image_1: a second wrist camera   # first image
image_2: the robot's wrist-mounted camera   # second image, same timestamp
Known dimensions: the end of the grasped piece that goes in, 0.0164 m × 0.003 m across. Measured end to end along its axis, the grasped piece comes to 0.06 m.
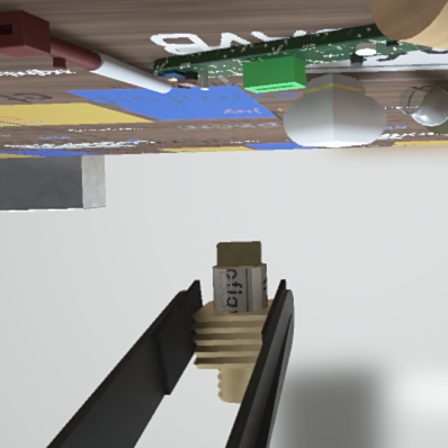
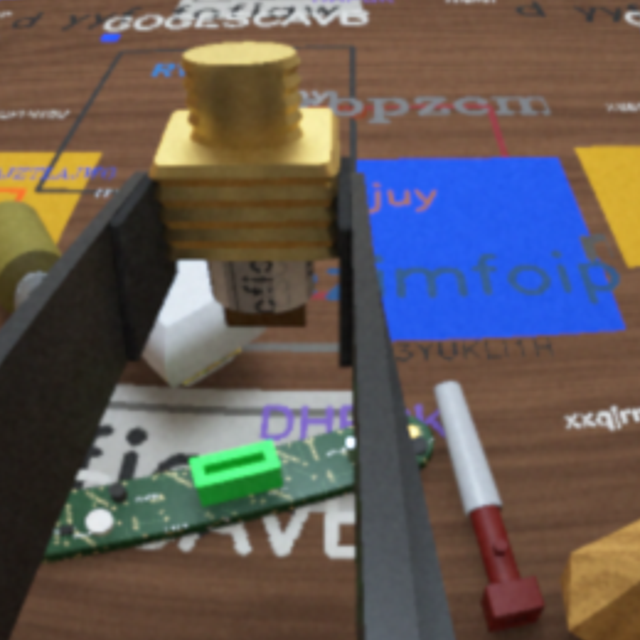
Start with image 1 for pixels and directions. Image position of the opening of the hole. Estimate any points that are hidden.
(274, 87)

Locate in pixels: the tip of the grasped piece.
(238, 242)

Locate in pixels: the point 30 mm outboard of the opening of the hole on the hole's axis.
(277, 163)

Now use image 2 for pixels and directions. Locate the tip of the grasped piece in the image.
(266, 322)

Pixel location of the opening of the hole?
(234, 463)

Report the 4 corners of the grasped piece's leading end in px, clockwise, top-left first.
(229, 317), (304, 317), (304, 327), (227, 327)

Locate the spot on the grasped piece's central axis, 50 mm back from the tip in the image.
(243, 105)

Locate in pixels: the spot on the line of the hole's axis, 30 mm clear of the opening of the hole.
(219, 392)

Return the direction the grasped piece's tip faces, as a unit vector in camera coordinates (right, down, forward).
[0.02, 0.86, 0.51]

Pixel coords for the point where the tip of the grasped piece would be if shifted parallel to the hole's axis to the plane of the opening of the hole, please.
(286, 483)

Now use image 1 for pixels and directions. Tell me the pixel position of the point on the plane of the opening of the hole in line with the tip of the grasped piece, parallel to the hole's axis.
(234, 85)

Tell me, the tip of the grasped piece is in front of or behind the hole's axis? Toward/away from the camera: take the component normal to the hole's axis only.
in front

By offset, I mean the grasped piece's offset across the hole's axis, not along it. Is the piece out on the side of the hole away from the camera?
No

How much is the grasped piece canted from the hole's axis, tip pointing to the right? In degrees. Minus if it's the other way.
0.0

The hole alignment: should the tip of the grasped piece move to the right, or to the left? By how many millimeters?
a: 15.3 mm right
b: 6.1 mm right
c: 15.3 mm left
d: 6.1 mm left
a

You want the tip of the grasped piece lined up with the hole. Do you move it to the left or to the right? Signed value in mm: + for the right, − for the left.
15.3

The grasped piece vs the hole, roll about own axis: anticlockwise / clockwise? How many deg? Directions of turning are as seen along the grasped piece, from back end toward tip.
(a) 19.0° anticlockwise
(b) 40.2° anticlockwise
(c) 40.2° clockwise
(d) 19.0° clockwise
d

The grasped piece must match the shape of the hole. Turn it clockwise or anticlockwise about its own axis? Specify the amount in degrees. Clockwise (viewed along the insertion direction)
anticlockwise, 19.0°
